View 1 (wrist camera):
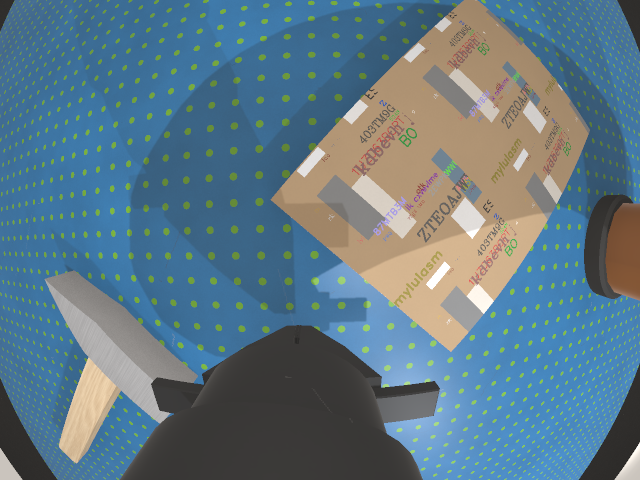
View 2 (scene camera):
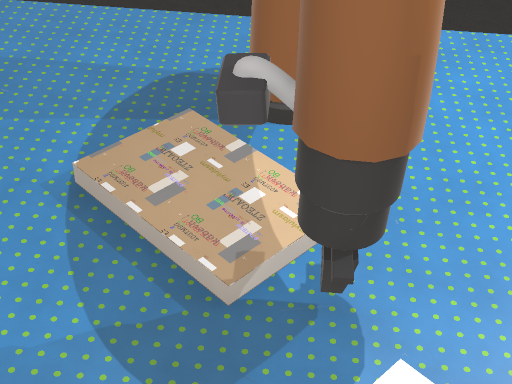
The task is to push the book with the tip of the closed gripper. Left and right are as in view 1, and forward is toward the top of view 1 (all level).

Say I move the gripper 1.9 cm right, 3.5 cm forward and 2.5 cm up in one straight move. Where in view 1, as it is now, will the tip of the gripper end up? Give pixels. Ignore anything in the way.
[340, 287]

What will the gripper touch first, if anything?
Nothing

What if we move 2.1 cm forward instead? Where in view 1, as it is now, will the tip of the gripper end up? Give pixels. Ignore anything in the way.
[298, 300]
